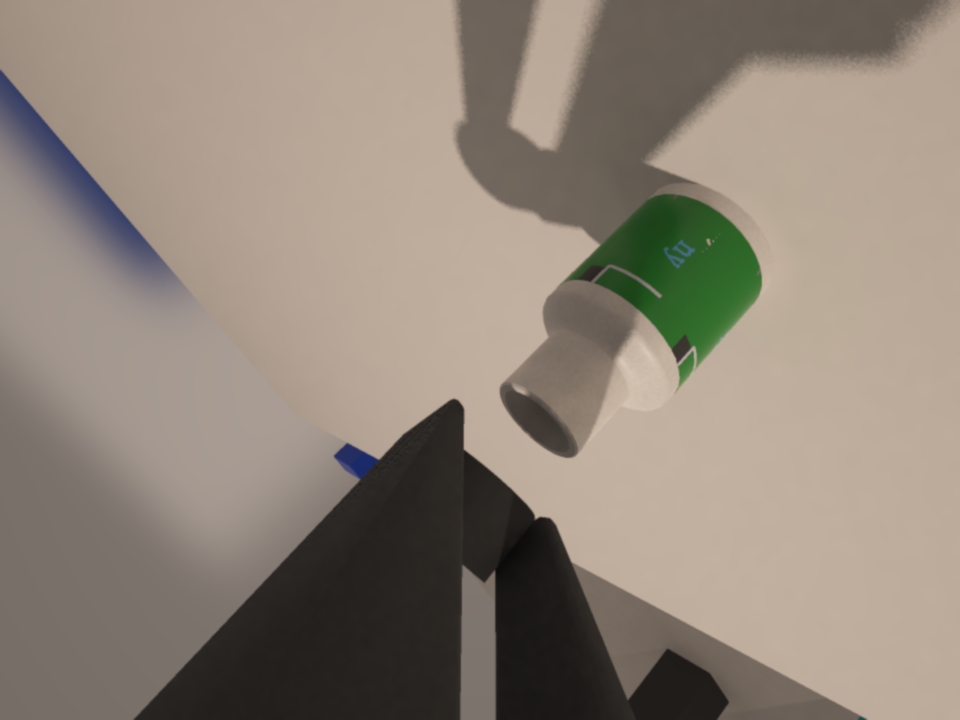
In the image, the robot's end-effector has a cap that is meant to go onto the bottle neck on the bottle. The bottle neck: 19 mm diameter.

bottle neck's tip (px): (536, 422)
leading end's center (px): (483, 474)
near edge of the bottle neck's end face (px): (549, 408)
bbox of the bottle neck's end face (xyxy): [498, 383, 576, 459]
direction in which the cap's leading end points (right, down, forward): [0.63, -0.74, 0.22]
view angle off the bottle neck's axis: 71°
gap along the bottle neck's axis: 13.9 mm
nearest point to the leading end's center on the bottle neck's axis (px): (485, 474)
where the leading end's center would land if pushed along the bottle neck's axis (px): (533, 422)
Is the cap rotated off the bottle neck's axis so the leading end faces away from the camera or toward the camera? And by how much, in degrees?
toward, 8°
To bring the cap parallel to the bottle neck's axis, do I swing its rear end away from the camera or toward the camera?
toward
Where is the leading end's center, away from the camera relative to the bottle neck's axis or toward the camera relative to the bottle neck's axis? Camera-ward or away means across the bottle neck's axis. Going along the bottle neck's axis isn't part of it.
away
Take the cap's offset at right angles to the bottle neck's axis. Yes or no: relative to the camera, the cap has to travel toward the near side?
Yes
